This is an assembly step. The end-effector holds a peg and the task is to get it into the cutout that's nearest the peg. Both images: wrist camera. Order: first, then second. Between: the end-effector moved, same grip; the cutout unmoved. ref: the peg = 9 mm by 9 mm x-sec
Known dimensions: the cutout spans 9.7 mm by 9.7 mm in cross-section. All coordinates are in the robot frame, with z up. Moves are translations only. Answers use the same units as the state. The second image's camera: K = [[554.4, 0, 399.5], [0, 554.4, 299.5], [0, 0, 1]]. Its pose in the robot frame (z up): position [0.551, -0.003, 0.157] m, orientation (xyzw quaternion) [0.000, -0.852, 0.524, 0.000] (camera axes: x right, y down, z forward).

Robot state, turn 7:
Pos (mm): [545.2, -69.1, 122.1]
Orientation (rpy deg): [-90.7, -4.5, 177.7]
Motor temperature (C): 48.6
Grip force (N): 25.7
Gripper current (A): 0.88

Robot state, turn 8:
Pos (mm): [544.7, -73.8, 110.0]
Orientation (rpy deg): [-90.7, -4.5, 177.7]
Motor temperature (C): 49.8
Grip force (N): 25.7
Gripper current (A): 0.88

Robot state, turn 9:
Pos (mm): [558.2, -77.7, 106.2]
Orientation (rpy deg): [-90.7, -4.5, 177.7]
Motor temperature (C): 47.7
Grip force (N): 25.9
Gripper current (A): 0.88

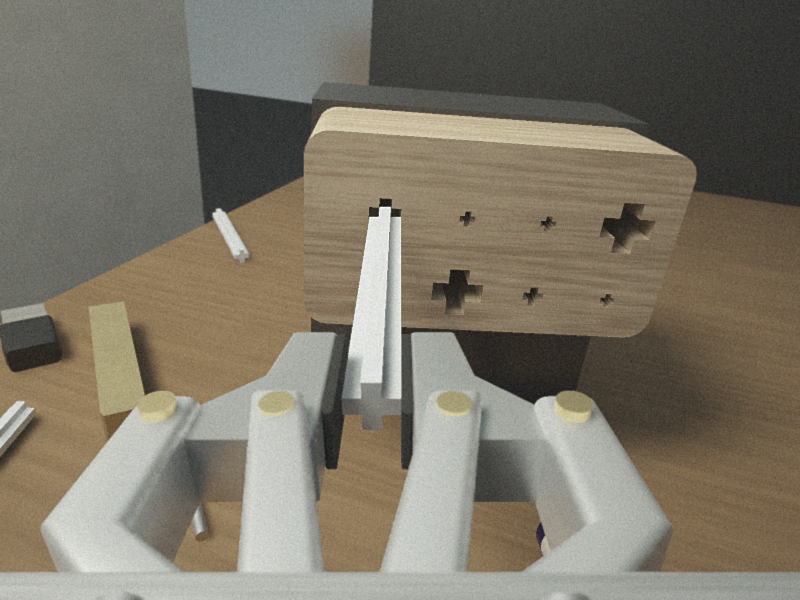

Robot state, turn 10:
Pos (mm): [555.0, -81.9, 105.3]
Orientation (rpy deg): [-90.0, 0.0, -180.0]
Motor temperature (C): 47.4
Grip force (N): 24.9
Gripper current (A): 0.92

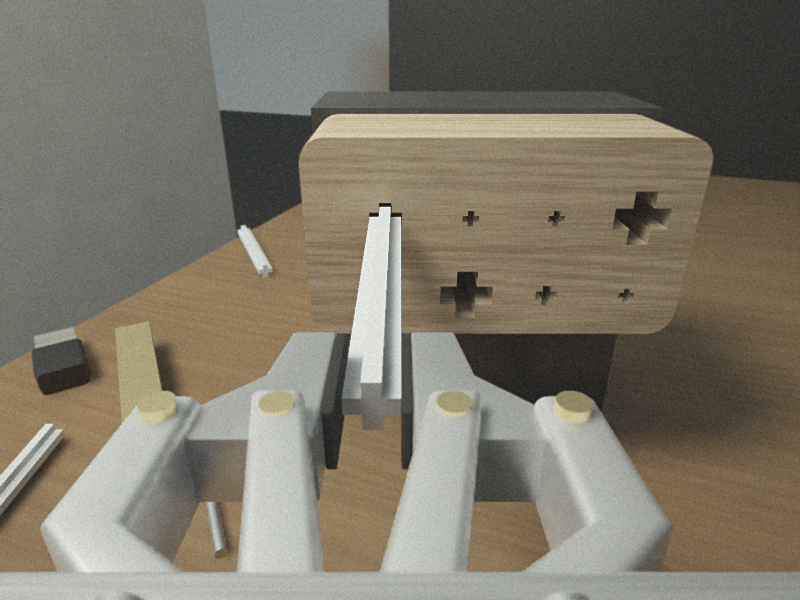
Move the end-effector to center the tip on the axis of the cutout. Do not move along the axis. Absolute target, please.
[555.0, -81.9, 105.4]
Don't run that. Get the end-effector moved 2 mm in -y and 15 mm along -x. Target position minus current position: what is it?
[-15.0, -2.0, 0.0]
